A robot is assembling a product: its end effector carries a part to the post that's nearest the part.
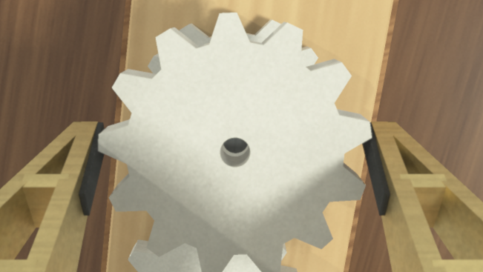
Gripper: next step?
It's lined up and straight, so push it straight on.
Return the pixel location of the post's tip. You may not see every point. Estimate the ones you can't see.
(235, 140)
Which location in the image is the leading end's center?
(234, 142)
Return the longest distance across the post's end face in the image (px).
26 px
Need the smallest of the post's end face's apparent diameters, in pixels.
25 px
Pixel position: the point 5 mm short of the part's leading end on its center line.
(235, 148)
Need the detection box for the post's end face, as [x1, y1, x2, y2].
[222, 128, 248, 153]
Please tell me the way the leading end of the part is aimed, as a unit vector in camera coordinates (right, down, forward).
[0.00, -0.22, 0.98]
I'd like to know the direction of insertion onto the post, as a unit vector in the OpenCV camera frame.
[0.00, -0.22, 0.98]
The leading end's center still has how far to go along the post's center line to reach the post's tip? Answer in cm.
Unclear from nearly end-on: about 0.00 to 1.10 cm. A side view would help.
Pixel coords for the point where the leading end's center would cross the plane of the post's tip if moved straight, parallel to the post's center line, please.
(234, 140)
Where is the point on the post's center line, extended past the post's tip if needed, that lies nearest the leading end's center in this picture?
(235, 143)
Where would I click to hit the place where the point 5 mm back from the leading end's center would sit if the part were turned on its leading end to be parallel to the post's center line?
(235, 148)
